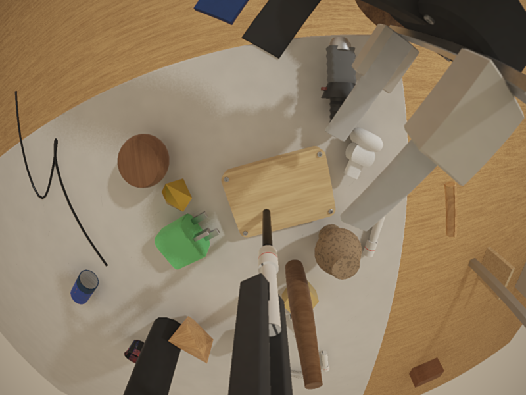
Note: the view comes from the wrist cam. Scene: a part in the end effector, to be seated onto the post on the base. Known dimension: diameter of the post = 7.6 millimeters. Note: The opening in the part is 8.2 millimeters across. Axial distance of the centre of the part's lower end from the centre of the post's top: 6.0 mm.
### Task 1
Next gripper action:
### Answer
It's lined up and straight, so slide it straight on.
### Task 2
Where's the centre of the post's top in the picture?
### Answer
(267, 248)
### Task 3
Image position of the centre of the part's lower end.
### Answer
(267, 252)
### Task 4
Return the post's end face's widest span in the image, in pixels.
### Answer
10
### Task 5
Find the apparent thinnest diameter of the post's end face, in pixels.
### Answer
9
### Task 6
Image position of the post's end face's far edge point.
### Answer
(267, 252)
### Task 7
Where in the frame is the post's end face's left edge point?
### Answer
(262, 248)
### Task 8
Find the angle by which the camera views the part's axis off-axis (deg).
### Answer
34
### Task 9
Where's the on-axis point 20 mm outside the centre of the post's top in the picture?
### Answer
(268, 264)
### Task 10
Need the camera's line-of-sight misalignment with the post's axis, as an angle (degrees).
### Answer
33
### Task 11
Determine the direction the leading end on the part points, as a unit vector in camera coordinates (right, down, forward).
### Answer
[0.00, -0.36, 0.93]
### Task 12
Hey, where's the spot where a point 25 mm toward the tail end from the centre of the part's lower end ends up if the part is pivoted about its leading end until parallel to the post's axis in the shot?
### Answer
(268, 275)
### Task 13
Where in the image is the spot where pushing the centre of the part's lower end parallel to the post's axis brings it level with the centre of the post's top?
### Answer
(267, 248)
